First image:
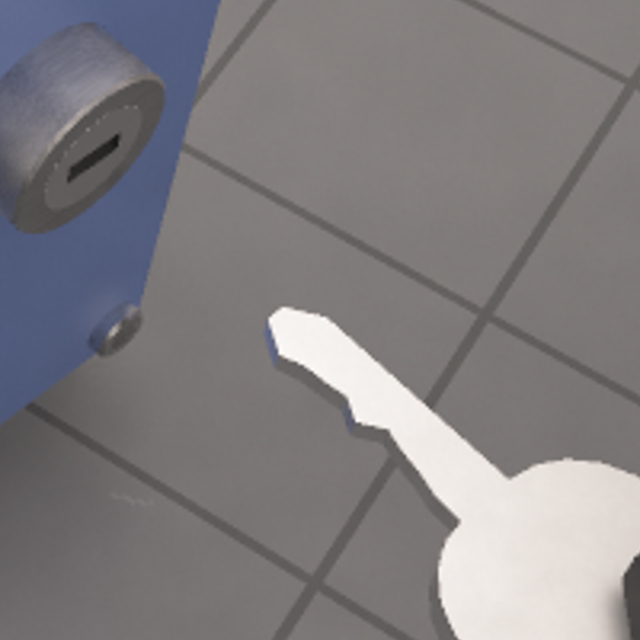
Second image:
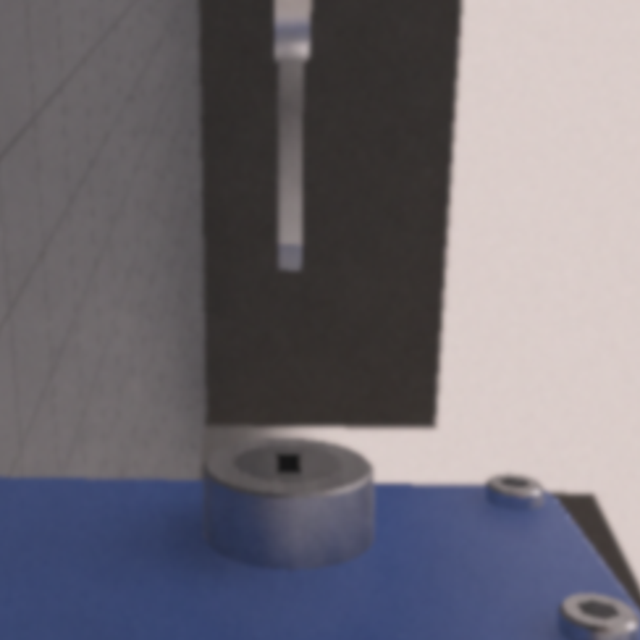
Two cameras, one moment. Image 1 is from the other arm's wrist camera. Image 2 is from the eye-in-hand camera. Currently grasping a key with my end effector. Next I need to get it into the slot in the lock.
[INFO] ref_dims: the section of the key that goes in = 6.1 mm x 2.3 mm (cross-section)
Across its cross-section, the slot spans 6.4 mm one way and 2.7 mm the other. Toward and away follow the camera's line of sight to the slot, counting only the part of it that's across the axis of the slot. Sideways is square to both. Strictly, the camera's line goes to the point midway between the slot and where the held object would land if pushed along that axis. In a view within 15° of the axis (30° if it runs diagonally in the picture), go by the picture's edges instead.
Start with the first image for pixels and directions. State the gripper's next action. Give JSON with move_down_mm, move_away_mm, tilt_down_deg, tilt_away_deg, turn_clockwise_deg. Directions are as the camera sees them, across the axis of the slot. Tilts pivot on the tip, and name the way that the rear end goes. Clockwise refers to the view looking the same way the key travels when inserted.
{"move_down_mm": 0.0, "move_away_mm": 0.0, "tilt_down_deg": 0, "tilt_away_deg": 0, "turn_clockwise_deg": 0}
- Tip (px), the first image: [273, 320]
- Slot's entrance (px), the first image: [93, 157]
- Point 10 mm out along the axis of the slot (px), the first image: [173, 230]
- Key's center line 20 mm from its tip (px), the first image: [456, 485]
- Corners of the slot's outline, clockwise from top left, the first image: [69, 167], [120, 131], [116, 148], [65, 184]
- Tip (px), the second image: [289, 268]
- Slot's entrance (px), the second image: [288, 463]
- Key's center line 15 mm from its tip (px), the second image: [290, 131]
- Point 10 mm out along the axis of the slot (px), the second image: [288, 374]
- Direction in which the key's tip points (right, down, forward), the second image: [0.00, 1.00, 0.06]
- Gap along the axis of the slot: 21.7 mm
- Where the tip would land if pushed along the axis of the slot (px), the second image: [288, 463]
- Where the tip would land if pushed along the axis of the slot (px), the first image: [93, 157]
